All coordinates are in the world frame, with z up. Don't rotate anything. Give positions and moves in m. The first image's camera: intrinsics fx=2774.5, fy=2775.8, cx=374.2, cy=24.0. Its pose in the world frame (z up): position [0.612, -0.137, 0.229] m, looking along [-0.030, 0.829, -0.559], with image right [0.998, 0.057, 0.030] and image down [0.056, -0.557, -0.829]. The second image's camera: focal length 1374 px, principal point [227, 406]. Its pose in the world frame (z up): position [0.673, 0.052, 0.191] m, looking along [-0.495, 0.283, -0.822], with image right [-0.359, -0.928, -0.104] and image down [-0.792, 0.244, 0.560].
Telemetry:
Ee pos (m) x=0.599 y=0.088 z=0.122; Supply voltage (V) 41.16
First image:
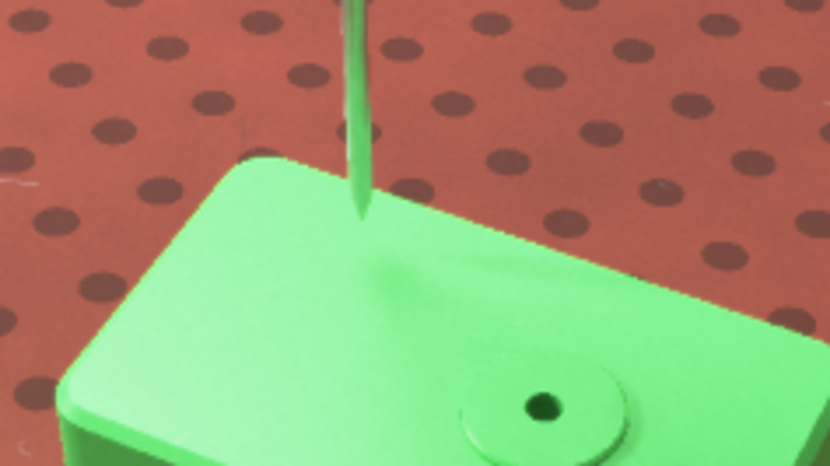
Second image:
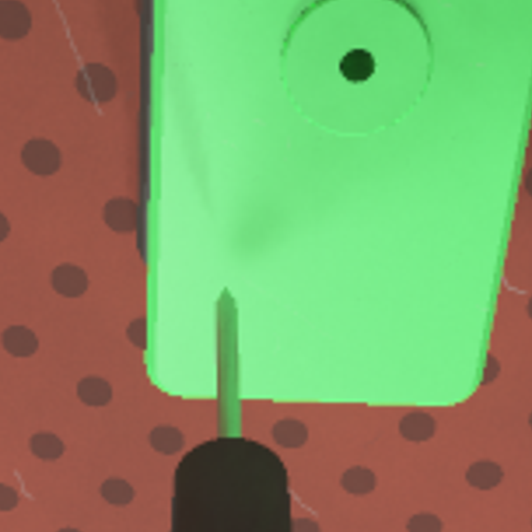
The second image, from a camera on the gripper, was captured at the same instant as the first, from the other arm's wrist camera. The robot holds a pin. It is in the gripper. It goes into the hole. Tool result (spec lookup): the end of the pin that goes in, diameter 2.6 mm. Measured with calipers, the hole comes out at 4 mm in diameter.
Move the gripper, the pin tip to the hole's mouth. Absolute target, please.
x=0.619 y=0.065 z=0.118
